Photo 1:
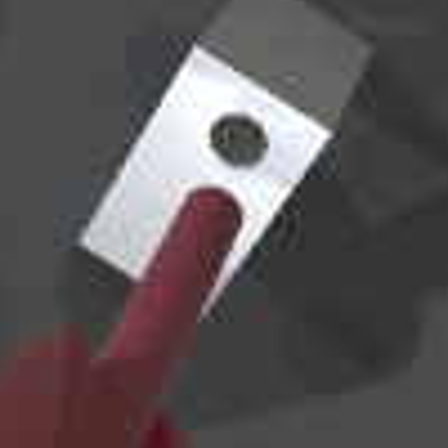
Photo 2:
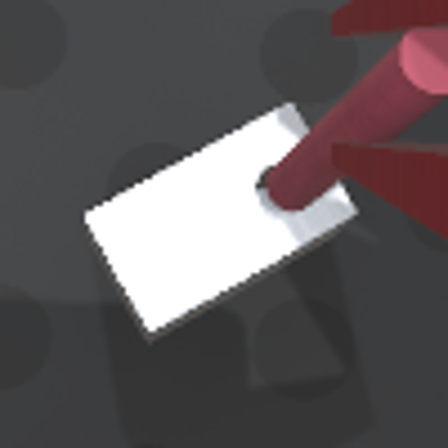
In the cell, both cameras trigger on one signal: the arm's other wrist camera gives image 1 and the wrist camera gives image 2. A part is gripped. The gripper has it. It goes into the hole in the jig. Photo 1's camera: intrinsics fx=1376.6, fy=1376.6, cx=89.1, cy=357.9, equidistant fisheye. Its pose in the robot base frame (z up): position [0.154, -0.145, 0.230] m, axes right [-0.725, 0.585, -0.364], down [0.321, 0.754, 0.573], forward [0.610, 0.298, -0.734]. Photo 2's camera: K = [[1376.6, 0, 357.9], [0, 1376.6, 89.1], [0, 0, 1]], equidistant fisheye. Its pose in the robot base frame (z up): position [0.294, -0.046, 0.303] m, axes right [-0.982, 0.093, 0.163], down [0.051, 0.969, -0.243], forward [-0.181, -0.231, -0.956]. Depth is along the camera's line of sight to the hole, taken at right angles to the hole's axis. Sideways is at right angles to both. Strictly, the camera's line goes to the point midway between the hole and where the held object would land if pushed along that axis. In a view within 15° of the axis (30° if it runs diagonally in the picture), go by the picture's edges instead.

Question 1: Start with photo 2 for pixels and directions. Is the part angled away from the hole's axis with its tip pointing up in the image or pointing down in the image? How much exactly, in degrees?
1° down
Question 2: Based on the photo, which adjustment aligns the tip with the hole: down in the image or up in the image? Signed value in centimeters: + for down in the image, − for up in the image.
-0.31
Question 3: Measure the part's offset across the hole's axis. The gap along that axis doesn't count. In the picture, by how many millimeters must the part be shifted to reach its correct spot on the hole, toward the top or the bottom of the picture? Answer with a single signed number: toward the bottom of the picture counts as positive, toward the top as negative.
-3.1 mm
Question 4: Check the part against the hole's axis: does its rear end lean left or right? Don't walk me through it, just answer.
Right
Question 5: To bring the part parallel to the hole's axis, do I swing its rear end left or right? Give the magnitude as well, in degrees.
6° left
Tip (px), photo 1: [212, 214]
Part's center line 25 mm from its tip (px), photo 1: [173, 292]
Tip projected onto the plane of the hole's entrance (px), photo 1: [247, 156]
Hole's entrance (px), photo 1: [238, 140]
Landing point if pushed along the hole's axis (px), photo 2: [280, 203]
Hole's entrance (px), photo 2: [280, 187]
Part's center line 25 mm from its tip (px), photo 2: [325, 156]
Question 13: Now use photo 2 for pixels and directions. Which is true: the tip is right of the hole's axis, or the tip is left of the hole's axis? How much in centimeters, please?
0.00 cm
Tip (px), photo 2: [292, 185]
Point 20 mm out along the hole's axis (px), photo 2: [292, 168]
